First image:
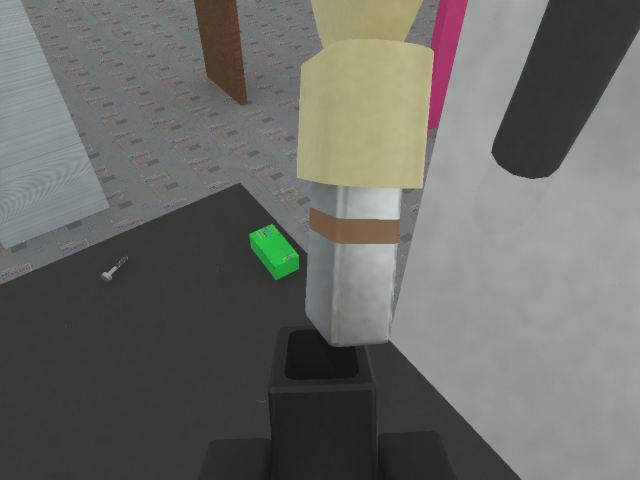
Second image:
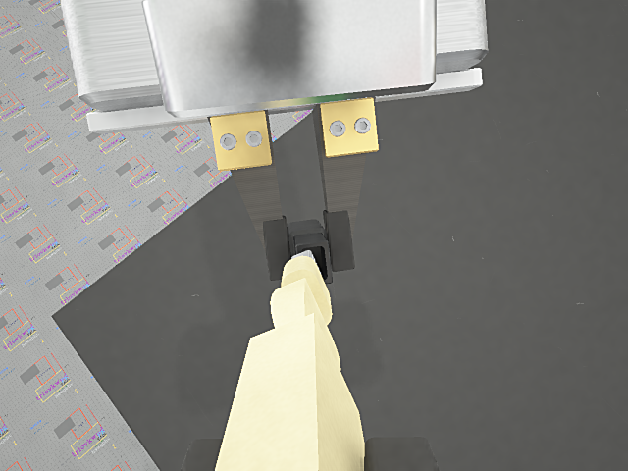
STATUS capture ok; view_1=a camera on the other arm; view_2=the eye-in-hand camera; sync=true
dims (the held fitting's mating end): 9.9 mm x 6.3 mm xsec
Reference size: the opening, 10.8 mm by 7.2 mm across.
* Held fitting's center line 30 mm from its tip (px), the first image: [363, 19]
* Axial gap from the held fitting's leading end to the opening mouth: 2.7 mm
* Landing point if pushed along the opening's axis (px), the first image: [345, 350]
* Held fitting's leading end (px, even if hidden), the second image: [306, 267]
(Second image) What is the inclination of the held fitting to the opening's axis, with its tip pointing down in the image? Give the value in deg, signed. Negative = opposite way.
-5
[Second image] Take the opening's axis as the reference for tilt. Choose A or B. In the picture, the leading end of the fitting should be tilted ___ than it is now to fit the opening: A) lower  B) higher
A
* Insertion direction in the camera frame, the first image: [0.03, 0.97, 0.23]
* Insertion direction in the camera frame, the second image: [-0.09, -0.15, 0.98]
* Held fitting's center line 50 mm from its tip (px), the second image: [306, 348]
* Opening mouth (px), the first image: [321, 351]
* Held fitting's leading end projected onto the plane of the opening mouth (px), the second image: [306, 265]
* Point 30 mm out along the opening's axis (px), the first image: [309, 45]
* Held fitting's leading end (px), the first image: [344, 327]
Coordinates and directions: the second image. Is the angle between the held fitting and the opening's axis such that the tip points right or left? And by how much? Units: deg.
Right, 4°
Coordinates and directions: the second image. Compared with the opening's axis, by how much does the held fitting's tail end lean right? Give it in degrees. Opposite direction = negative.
-4
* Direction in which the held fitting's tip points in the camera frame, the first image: [-0.05, 0.99, 0.16]
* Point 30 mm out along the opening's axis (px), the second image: [325, 292]
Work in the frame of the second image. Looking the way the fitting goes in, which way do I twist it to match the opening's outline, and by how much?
Clockwise, 16°
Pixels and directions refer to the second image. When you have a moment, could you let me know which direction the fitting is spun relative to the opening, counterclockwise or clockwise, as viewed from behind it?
Counterclockwise
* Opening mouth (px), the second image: [314, 264]
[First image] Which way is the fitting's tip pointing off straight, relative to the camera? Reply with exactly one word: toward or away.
toward
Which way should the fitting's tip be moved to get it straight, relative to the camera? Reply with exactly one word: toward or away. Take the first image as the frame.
away
